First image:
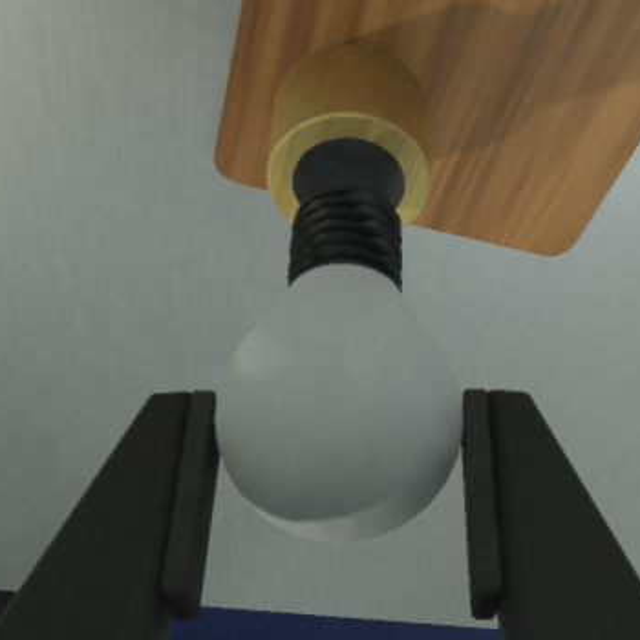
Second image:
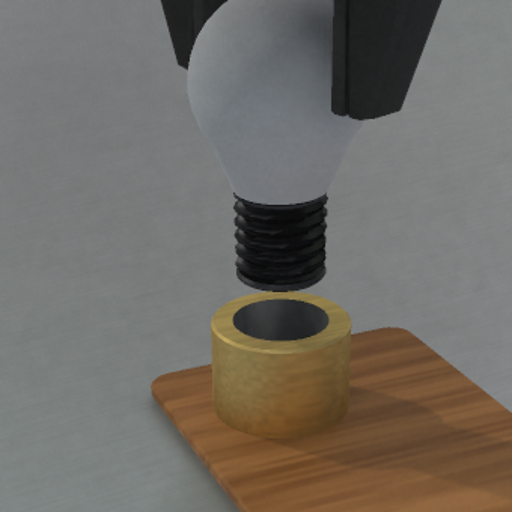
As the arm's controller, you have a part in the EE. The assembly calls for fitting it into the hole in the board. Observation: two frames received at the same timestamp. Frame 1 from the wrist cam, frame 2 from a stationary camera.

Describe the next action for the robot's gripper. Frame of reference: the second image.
It's lined up and straight, so slide it straight in.
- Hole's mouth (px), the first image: (348, 185)
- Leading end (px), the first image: (347, 225)
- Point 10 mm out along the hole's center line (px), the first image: (346, 237)
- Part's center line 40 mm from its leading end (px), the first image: (337, 497)
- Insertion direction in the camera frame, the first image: [0.00, -0.82, 0.58]
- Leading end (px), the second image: (280, 274)
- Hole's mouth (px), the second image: (280, 319)
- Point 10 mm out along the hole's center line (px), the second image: (280, 260)
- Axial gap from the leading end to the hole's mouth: 7.6 mm
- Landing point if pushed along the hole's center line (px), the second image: (280, 319)
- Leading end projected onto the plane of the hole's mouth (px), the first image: (348, 185)
